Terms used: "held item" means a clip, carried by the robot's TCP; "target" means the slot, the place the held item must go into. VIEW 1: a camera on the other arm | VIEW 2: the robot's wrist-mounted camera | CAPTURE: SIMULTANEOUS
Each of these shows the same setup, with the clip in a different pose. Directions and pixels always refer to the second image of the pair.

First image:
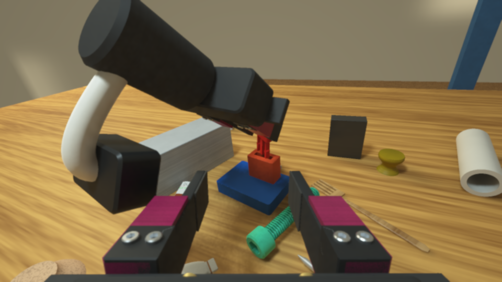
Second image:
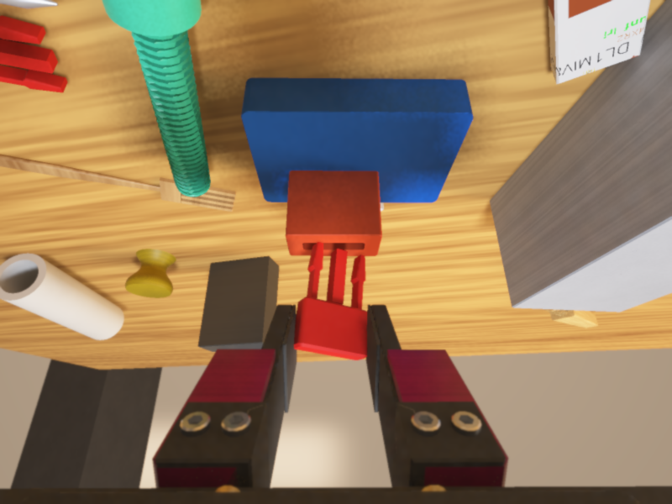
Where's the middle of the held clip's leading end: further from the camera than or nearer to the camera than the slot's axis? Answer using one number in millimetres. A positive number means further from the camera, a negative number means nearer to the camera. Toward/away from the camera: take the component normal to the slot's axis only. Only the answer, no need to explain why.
+3
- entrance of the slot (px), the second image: (333, 246)
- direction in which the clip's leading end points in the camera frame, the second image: [0.08, -0.90, 0.43]

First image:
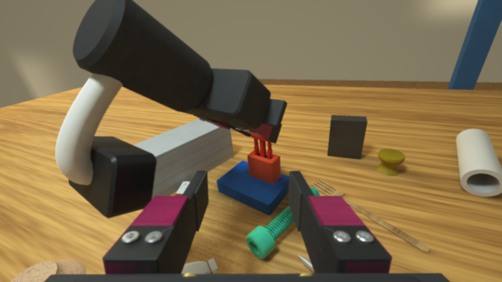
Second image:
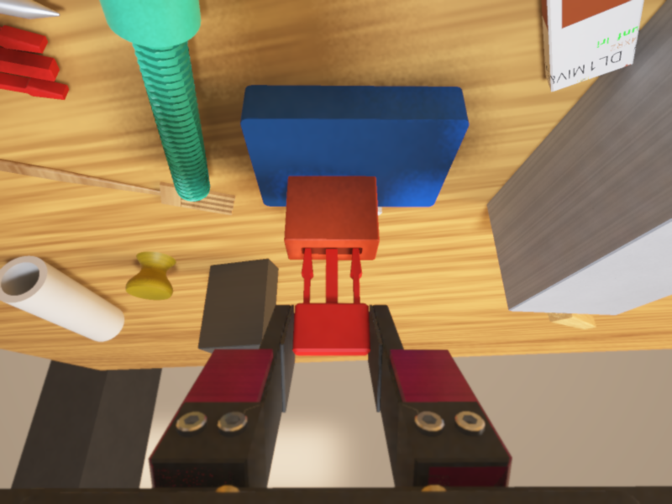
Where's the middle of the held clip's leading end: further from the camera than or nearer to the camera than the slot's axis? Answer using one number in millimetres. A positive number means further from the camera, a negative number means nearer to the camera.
0
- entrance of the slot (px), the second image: (331, 250)
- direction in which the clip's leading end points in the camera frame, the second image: [0.00, -0.90, 0.44]

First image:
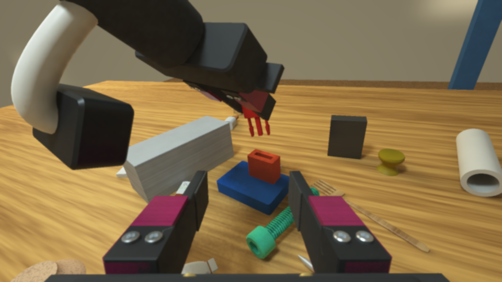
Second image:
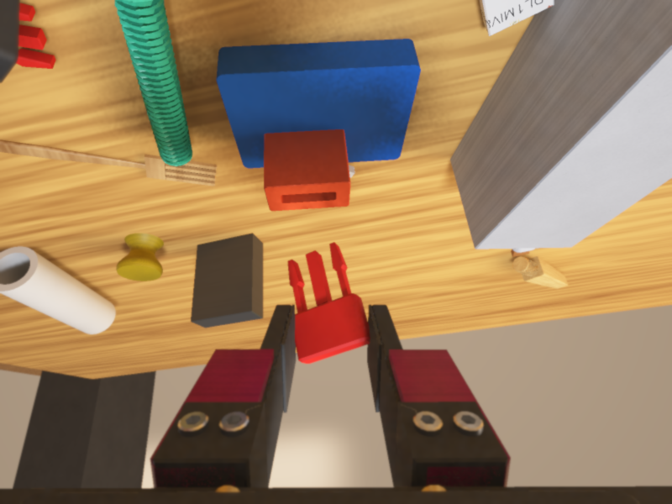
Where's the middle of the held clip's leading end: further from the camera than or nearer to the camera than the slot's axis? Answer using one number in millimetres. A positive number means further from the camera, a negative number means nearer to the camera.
-2
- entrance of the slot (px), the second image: (308, 197)
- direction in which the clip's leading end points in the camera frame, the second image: [-0.23, -0.86, 0.45]

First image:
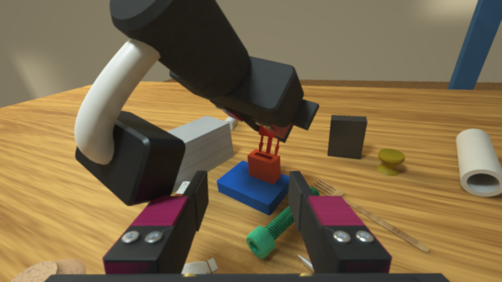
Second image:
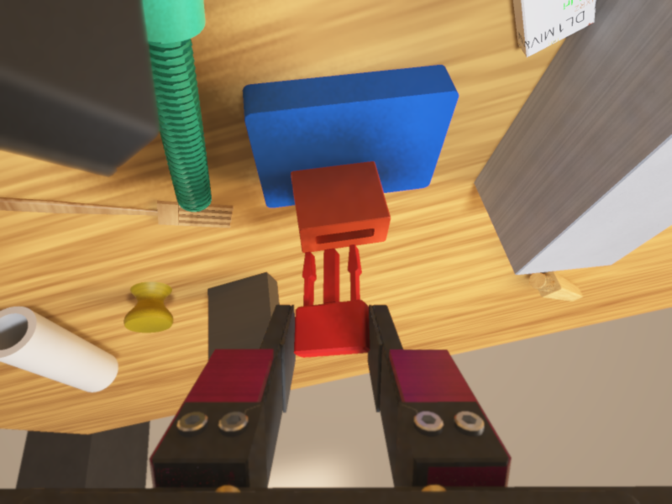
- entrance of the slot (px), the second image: (345, 236)
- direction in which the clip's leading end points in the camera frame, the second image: [0.00, -0.90, 0.44]

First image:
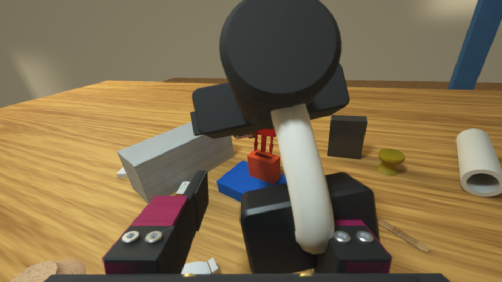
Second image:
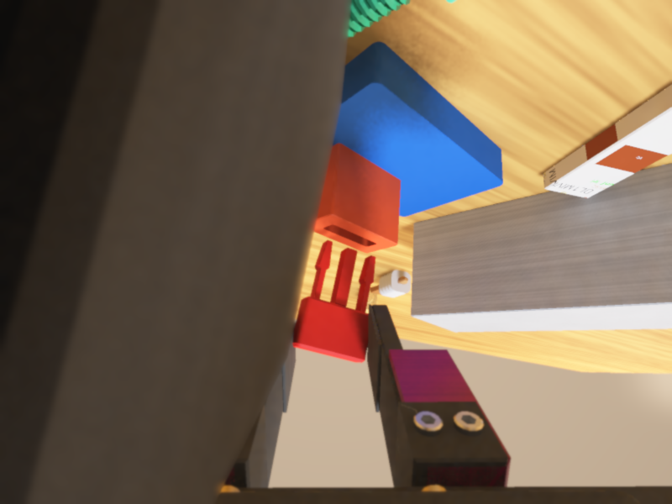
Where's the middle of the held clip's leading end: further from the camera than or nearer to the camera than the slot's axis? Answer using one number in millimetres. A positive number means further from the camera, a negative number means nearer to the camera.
0
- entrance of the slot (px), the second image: (350, 236)
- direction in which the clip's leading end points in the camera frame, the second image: [0.20, -0.92, 0.33]
